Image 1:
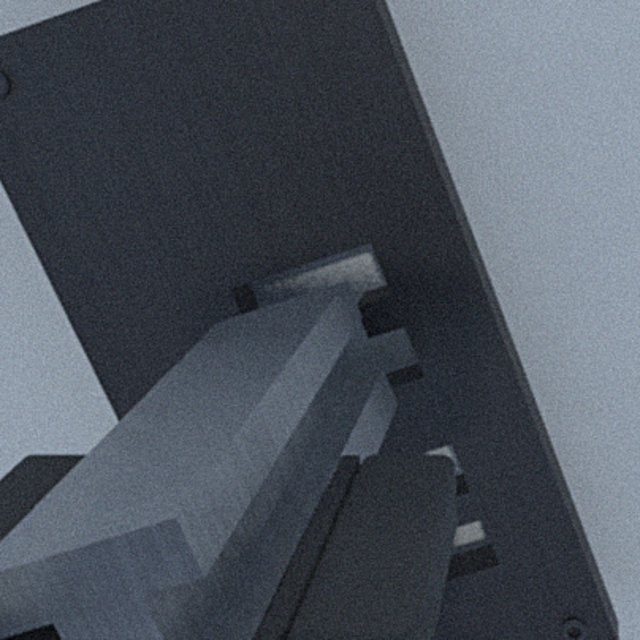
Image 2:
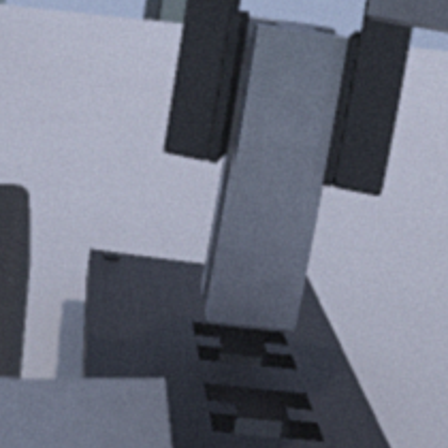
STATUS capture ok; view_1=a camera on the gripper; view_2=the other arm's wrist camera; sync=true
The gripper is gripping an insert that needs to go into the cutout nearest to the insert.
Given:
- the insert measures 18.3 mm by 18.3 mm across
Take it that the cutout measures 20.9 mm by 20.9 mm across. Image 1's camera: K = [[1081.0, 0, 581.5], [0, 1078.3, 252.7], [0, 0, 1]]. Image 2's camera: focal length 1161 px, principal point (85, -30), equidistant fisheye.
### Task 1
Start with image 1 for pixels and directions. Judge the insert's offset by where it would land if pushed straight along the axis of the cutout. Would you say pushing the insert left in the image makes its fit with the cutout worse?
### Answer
Yes

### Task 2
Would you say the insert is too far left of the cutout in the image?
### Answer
Yes

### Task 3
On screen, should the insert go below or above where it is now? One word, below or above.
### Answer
above

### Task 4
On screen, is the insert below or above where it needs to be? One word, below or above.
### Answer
below

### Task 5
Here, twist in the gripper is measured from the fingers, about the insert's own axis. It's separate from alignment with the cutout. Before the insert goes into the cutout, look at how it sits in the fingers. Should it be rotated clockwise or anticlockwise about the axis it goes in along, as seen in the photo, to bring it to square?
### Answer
It should be rotated clockwise.

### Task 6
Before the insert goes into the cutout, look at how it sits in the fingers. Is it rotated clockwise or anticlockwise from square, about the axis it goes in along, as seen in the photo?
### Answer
It's rotated anticlockwise from square.
